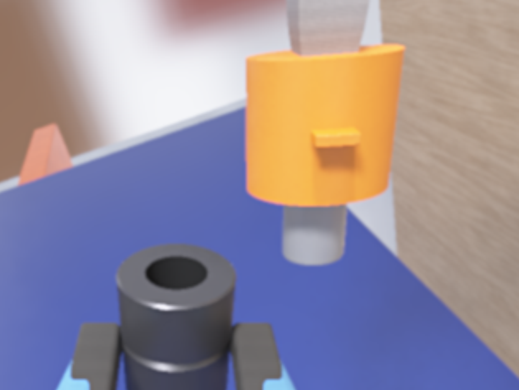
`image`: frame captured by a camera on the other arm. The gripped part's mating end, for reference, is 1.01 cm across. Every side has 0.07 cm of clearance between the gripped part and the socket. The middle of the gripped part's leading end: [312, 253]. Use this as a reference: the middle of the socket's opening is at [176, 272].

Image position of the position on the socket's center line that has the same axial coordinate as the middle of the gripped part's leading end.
[176, 244]

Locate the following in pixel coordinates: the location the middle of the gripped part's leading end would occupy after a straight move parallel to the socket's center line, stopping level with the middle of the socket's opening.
[307, 281]

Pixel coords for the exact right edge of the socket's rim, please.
[207, 274]

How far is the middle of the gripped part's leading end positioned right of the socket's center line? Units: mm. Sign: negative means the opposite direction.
23.5

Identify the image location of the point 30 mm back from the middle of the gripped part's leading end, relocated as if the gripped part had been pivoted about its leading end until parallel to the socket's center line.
[346, 63]

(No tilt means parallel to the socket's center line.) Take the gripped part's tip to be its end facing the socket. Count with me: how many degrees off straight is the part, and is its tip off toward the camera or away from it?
8 degrees, toward the camera.

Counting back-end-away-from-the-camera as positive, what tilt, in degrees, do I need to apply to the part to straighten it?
-8 degrees

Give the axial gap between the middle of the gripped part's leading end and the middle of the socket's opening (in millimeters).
5.7 mm

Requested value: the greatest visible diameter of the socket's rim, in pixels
63 px

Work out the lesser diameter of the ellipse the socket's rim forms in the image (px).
34 px

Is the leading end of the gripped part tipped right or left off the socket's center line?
Right

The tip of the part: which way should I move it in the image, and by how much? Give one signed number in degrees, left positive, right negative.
6°
